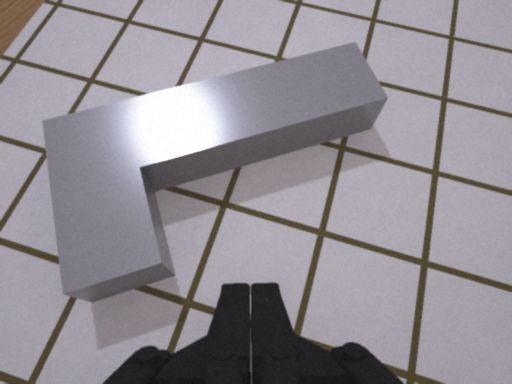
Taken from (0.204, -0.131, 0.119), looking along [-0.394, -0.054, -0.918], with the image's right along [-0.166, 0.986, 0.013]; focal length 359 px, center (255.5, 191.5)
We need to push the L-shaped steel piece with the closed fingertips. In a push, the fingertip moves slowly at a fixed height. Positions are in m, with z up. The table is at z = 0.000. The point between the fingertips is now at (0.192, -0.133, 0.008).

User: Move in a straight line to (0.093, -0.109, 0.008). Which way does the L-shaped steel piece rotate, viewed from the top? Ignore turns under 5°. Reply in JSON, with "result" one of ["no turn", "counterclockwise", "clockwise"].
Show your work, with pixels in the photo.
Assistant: The push goes from (250, 302) to (350, 60).
In the photo, it goes mostly up.
The center of mass is at (200, 146).
The push's line passes right of the center of mass.
Pushing up, right of the center of mass, turns it counterclockwise.
Answer: {"result": "counterclockwise"}

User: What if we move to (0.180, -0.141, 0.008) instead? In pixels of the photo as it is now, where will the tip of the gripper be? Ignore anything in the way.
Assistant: (230, 257)
